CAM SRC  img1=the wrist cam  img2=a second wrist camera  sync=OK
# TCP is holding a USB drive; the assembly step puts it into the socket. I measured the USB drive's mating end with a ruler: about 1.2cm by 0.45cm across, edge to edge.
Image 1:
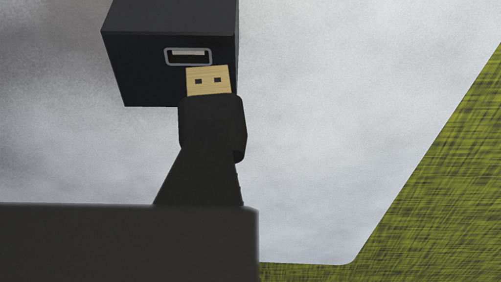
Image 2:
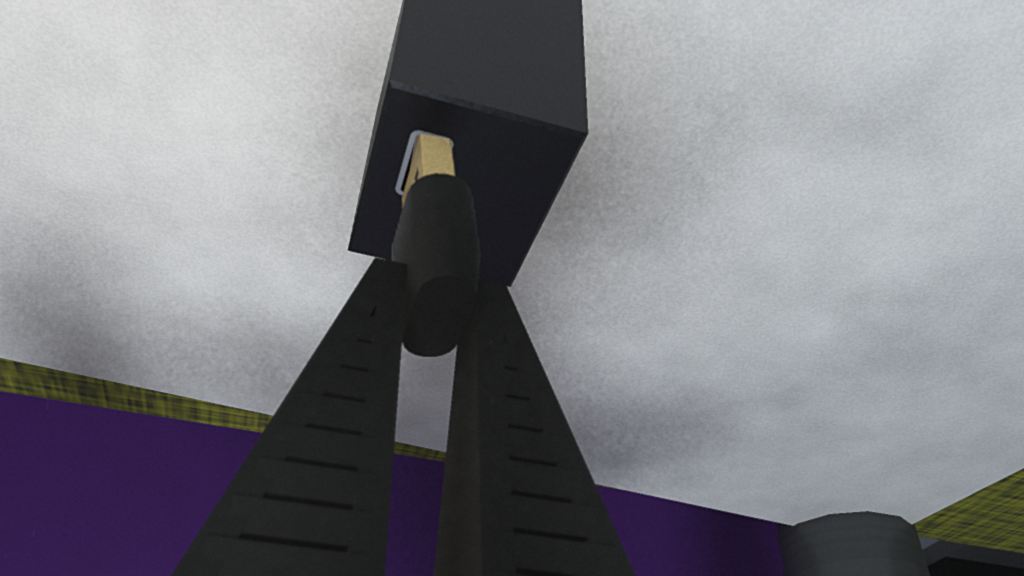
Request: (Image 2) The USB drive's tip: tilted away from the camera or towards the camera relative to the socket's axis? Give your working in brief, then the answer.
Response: Tip at (425, 169)
20 mm back along its center line: (433, 263)
If it were straight, that would be at (411, 274)
The difference has a component of 12.0 px towards the camera
At about 4.98 px/mm, that's 12.0 / 4.98 = 2.4 mm
Its back end leans asin(2.4 / 20) = 7° that way, so its tip points away from the camera
Answer: Away
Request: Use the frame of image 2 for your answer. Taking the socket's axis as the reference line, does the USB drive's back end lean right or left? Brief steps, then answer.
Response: Tip at (425, 169)
20 mm back along its center line: (433, 263)
If it were straight, that would be at (411, 274)
The difference has a component of 20.7 px right
At about 7.78 px/mm, that's 20.7 / 7.78 = 2.7 mm
Its back end leans asin(2.7 / 20) = 8° that way, so its tip points left
Answer: Right
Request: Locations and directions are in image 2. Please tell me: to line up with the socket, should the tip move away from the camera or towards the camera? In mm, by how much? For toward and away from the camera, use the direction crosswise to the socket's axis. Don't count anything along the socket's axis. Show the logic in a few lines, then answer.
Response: Image 2: tip at (425, 169), socket at (423, 167)
Image 1: tip at (207, 71), socket at (188, 56)
Let g be the gap along the axis, d the offset away from image 2's camera, and s the offset to the right in image 2
s ≈ 0.4 mm
In image 2 it looks 0.2 mm out along the axis: 0.68 g + 0.73 d = 0.2
In image 1 it looks 5.9 mm across the axis (right is positive): -0.94 d + 0.35 s = 5.9
Solving: g = 6.9 mm, d = -6.1 mm
Answer: Away, 6.1 mm
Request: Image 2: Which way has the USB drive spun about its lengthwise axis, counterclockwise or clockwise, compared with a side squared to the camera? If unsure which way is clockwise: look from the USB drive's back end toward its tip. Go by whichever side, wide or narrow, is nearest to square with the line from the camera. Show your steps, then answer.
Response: Across its tip, its midline runs from (410, 166) to (440, 171)
Square to the camera, that would run from (410, 170) to (441, 168)
So it's rolled about 18° clockwise
Answer: Clockwise
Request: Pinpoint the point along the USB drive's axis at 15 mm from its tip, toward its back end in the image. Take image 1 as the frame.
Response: (211, 112)
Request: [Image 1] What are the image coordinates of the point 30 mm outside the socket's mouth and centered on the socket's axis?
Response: (175, 131)
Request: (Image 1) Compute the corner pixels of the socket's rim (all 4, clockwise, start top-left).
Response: (166, 49), (208, 50), (209, 63), (168, 63)
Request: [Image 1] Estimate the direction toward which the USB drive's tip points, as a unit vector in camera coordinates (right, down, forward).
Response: [-0.13, -0.83, 0.55]
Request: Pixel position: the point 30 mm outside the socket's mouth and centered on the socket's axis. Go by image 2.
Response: (401, 320)
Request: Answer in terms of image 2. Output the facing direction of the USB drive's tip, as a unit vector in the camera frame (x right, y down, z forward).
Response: [-0.12, -0.70, 0.70]
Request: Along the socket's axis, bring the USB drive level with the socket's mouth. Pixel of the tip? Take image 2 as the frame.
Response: (430, 137)
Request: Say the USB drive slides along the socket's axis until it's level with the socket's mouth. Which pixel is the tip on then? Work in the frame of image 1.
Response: (208, 56)
